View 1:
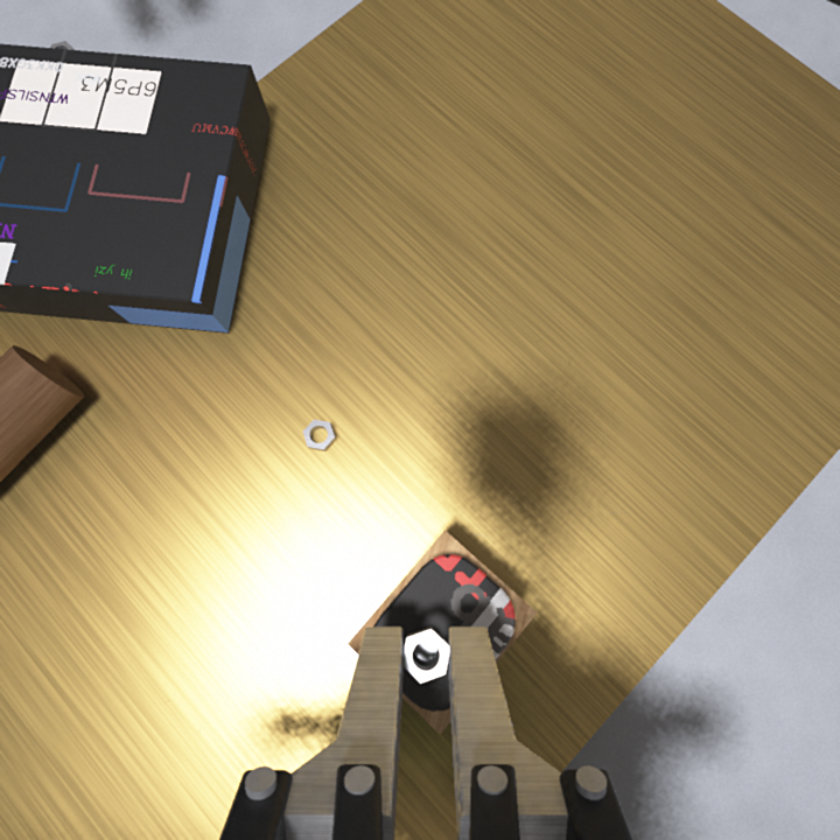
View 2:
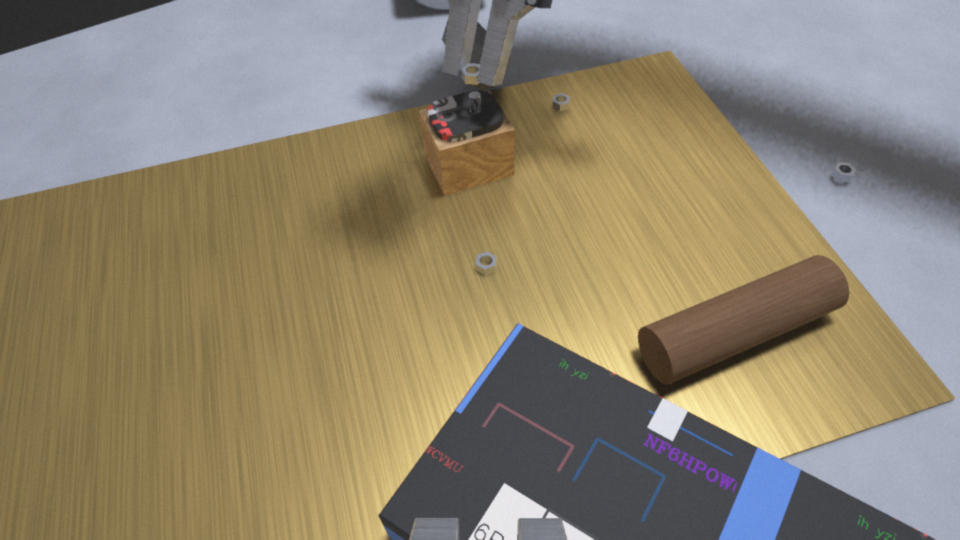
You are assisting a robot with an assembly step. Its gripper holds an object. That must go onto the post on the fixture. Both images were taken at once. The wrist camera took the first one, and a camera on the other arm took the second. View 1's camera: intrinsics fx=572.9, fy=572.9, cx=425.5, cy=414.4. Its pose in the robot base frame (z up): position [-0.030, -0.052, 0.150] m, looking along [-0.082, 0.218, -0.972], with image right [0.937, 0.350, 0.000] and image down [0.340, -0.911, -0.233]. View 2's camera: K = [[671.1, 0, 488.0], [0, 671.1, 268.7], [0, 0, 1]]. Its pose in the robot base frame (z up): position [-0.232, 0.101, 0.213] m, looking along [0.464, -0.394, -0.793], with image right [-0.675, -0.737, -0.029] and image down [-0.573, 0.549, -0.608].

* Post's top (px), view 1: (426, 648)
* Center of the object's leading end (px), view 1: (425, 651)
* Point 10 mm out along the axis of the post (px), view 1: (426, 655)
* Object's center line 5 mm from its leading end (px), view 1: (425, 655)
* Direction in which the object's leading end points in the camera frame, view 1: [0.00, 0.23, 0.97]
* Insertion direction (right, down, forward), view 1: [0.00, 0.23, 0.97]
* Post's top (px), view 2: (474, 94)
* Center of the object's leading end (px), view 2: (472, 78)
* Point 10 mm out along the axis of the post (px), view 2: (473, 78)
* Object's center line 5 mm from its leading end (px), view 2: (472, 69)
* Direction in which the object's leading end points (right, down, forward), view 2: [0.03, 0.61, 0.79]
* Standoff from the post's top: 10 mm
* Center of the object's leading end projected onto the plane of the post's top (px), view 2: (473, 95)
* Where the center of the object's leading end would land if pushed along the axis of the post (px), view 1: (425, 644)

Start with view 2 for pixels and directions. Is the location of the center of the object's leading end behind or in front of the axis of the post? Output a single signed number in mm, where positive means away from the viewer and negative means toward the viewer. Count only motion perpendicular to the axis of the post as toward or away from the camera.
-1

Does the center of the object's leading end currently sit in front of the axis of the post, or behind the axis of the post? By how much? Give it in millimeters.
In front, 1 mm

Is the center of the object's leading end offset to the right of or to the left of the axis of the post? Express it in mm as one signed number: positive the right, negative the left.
0

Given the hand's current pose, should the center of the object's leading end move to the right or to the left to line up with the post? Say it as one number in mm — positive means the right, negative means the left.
0

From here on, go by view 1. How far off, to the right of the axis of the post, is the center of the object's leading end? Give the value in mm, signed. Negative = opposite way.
0
